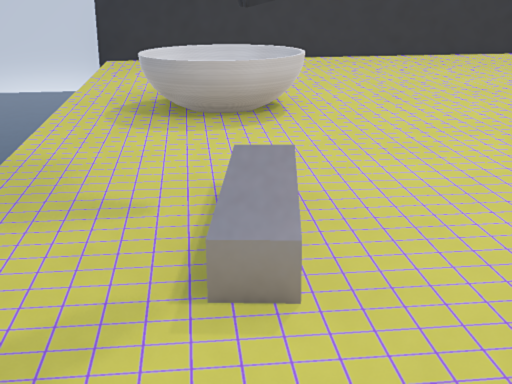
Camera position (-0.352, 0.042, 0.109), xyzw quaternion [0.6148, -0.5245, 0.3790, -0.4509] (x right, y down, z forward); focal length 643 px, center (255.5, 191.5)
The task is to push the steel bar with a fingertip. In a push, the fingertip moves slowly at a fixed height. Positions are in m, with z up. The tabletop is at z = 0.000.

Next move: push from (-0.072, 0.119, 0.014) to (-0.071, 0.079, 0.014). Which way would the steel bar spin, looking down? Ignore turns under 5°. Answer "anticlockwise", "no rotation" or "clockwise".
clockwise

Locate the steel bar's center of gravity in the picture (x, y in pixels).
(260, 206)
